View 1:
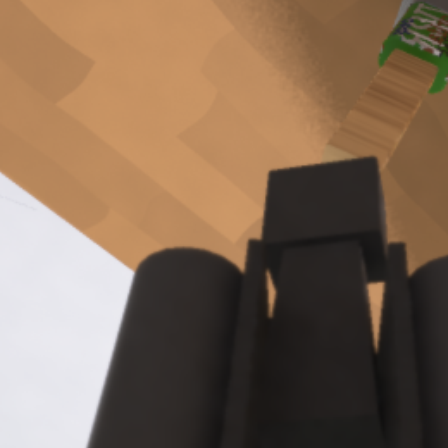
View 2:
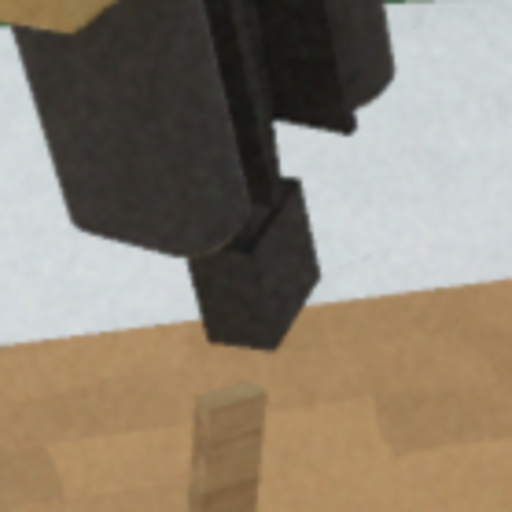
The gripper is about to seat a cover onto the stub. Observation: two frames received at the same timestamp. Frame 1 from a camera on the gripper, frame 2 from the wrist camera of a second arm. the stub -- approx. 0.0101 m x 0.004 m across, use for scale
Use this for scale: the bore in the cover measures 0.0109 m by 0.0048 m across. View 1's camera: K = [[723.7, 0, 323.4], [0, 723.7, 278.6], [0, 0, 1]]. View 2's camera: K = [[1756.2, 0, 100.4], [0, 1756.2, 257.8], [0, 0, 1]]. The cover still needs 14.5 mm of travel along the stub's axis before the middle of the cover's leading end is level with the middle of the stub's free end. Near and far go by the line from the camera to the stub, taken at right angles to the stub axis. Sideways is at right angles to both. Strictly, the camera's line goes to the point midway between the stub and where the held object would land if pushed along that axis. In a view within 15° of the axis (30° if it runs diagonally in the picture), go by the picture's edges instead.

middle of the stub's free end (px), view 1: (350, 165)
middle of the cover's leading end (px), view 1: (327, 188)
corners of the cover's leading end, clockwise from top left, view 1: (267, 169), (377, 154), (385, 206), (282, 219)
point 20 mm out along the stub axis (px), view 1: (306, 233)
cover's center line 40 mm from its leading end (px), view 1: (322, 420)
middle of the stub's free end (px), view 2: (231, 394)
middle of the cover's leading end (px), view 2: (265, 310)
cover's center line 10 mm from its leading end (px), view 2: (250, 248)
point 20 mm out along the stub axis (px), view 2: (243, 257)
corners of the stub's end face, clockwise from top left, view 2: (192, 397), (250, 379), (269, 391), (211, 409)
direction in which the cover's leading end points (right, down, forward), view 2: [0.24, 0.80, 0.56]
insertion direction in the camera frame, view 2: [-0.05, 0.92, 0.39]
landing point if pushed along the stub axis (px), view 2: (256, 409)
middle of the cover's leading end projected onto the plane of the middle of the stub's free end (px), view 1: (358, 140)
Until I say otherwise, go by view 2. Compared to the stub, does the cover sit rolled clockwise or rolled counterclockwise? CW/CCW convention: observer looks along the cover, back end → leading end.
counterclockwise
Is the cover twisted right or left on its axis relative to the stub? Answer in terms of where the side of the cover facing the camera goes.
right
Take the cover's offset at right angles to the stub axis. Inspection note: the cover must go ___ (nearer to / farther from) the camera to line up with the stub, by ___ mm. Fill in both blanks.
Farther from, 3.7 mm
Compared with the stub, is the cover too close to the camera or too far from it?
Too close
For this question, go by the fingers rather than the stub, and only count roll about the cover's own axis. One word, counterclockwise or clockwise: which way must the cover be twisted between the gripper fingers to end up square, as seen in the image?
clockwise
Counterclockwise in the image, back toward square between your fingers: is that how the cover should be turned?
No
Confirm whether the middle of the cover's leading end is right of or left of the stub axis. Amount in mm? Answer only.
right, 3.5 mm
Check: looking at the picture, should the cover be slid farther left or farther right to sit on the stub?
Farther left
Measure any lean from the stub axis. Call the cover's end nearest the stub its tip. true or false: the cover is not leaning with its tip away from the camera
false
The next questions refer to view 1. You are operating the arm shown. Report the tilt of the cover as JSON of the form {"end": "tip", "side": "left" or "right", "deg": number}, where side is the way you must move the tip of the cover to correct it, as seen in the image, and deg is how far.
{"end": "tip", "side": "right", "deg": 20}
